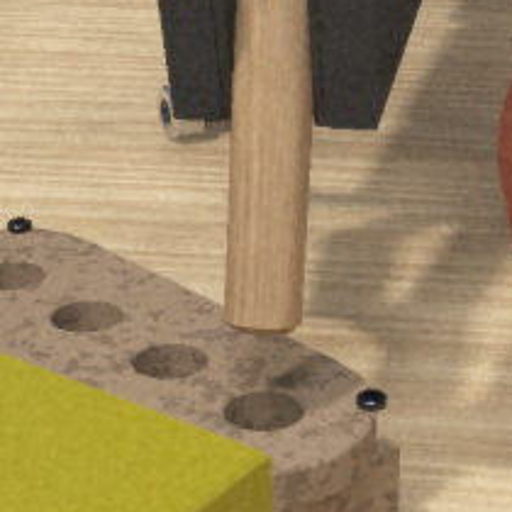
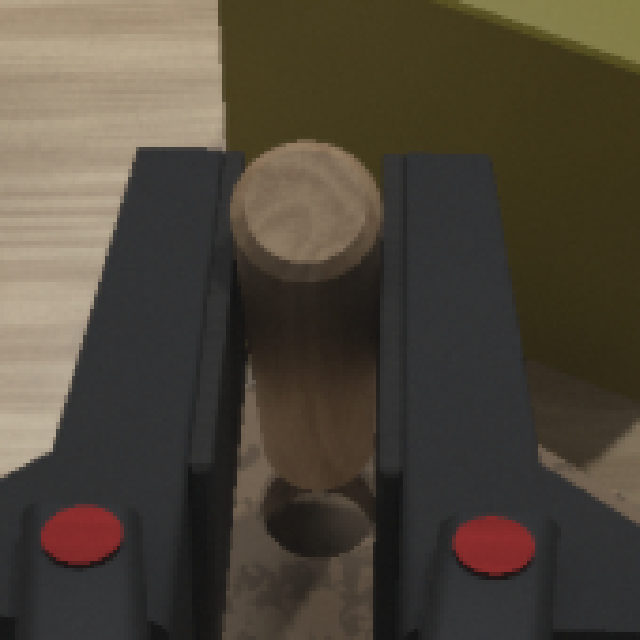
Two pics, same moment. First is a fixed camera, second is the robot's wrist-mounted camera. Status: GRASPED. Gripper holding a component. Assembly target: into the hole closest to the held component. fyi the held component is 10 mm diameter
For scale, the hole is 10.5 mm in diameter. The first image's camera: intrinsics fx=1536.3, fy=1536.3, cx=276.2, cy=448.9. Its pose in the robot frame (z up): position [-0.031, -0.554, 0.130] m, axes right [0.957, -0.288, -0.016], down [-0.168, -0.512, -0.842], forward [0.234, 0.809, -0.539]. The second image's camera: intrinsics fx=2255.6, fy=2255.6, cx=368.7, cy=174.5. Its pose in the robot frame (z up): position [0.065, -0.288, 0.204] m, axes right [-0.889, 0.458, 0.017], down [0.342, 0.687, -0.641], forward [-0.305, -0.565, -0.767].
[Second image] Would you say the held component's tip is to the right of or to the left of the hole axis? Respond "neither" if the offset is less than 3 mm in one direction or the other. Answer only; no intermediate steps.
neither
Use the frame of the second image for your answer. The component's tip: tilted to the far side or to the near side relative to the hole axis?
far side
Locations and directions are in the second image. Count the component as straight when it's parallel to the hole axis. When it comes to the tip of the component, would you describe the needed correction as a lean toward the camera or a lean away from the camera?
Toward
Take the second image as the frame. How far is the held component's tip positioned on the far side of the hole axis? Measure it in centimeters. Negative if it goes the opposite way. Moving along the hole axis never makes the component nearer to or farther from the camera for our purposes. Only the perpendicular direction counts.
-0.02
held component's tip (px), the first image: (262, 328)
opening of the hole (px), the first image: (263, 408)
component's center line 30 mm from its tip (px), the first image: (273, 88)
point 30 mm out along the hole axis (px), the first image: (258, 196)
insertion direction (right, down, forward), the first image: [0.02, 0.84, 0.54]
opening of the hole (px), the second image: (319, 506)
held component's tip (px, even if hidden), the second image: (318, 437)
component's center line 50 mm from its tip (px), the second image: (307, 232)
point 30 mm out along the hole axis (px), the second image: (318, 312)
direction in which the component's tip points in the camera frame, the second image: [0.00, 0.39, 0.92]
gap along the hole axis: 1.18 cm
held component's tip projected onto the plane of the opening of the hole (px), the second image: (318, 508)
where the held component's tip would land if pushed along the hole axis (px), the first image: (264, 407)
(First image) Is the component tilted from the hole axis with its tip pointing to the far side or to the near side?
near side
